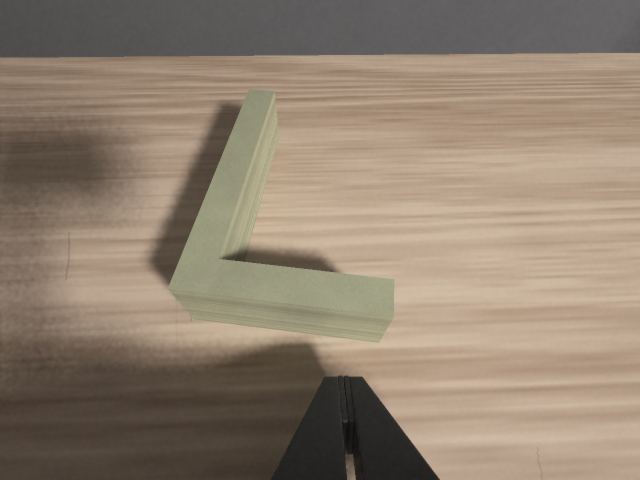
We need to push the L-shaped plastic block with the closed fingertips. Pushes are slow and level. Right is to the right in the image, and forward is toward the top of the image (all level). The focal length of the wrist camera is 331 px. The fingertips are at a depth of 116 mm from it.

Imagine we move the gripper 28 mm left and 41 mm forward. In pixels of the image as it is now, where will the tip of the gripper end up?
(271, 283)

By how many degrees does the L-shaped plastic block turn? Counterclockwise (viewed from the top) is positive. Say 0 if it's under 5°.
0
